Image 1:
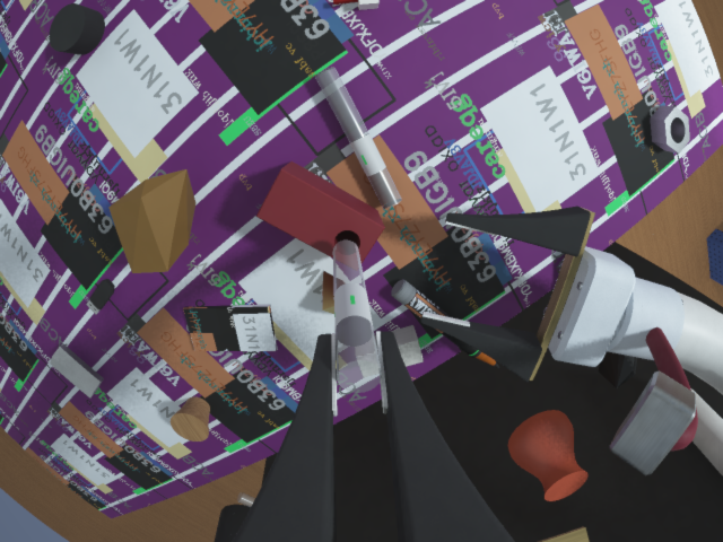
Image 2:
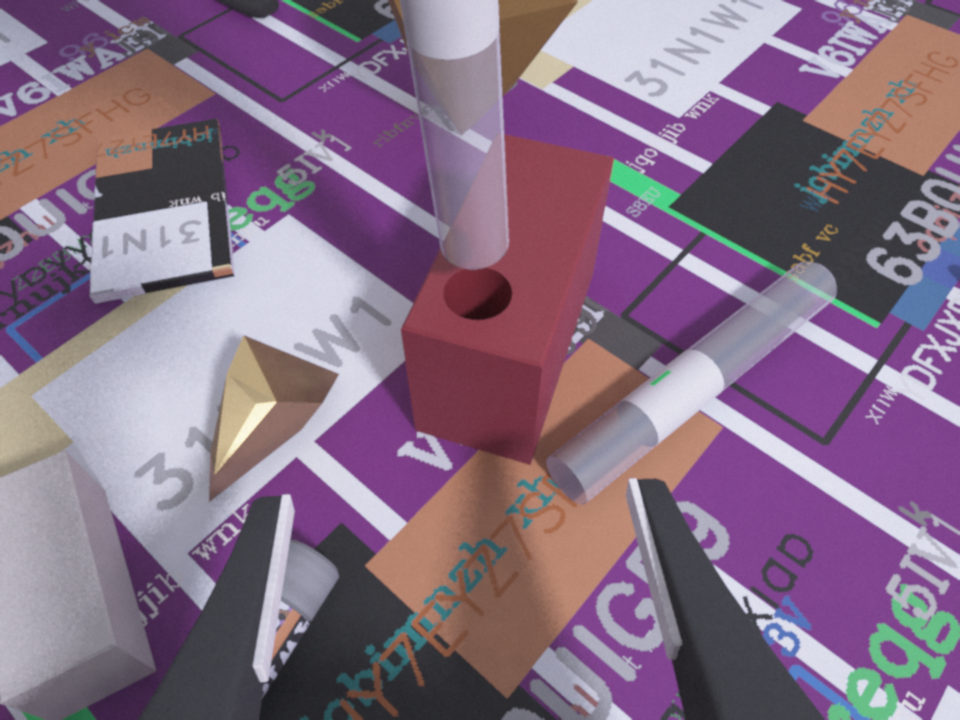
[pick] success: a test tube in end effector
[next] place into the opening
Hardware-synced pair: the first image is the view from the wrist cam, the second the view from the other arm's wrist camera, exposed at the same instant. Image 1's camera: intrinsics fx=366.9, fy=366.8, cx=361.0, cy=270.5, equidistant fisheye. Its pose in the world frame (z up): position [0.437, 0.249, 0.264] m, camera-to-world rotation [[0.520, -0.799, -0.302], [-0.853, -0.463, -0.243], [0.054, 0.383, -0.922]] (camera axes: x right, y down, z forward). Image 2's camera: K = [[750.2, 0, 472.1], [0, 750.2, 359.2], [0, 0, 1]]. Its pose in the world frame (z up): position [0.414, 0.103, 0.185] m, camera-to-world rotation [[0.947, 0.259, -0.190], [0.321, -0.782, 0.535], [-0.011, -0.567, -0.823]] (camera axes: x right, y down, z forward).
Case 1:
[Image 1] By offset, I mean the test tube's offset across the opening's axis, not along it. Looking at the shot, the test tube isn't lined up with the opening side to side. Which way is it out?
Left
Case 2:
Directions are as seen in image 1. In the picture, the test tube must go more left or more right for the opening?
More right
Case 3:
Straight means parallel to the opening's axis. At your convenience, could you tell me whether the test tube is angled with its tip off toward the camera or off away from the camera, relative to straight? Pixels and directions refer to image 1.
Toward
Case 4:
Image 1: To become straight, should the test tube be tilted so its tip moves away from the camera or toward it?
It should be tilted so its tip moves away from the camera.
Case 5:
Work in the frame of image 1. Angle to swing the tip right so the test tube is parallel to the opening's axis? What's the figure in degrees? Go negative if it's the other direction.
1.4
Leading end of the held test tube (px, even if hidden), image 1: (345, 251)
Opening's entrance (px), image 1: (347, 242)
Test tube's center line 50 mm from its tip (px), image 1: (350, 294)
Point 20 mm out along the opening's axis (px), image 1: (347, 253)
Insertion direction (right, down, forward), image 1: [-0.05, -0.38, 0.92]
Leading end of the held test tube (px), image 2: (474, 245)
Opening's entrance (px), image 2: (477, 292)
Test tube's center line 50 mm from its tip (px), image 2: (453, 43)
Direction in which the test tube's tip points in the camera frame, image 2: [0.07, 0.53, 0.84]
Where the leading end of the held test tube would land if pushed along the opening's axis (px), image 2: (475, 289)
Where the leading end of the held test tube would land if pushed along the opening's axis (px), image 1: (345, 243)
